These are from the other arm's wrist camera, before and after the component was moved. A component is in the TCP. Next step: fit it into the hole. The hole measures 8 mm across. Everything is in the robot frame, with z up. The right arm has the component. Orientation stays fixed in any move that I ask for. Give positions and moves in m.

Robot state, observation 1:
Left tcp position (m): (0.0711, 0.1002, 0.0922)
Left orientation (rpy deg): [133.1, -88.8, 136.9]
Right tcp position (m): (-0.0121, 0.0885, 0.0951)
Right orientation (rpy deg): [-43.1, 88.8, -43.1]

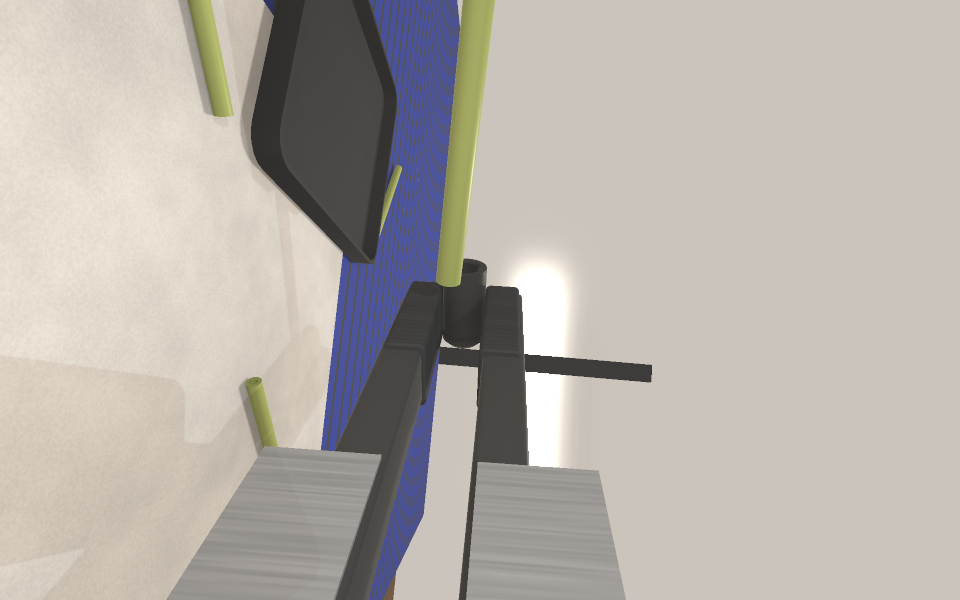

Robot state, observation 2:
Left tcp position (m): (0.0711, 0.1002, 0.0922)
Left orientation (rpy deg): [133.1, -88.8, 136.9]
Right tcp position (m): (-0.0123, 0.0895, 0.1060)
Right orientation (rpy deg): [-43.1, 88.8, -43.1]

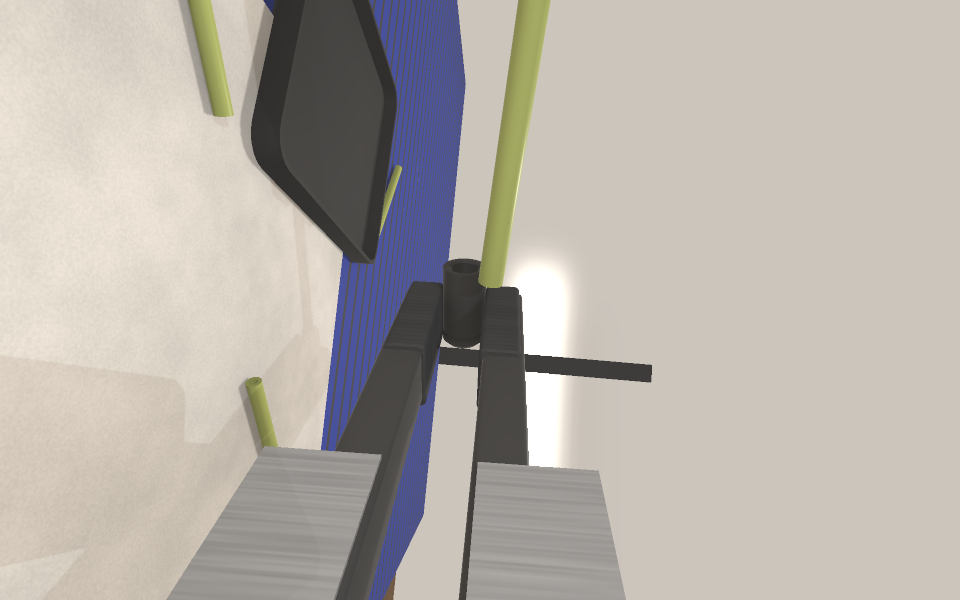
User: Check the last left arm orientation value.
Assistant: [133.1, -88.8, 136.9]

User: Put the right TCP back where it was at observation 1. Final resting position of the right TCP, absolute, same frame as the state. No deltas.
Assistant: (-0.0121, 0.0885, 0.0951)
